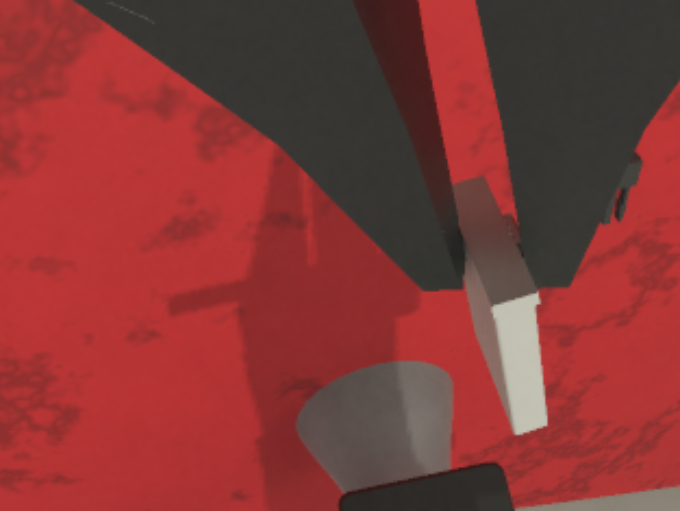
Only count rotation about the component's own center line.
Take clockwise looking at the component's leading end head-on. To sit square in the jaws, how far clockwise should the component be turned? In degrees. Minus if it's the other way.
-20.7

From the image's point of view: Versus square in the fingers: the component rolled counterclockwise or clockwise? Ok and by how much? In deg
Counterclockwise, 20.7 degrees

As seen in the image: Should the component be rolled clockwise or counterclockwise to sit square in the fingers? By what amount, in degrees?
Clockwise, 20.7 degrees

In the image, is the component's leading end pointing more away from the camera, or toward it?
Away
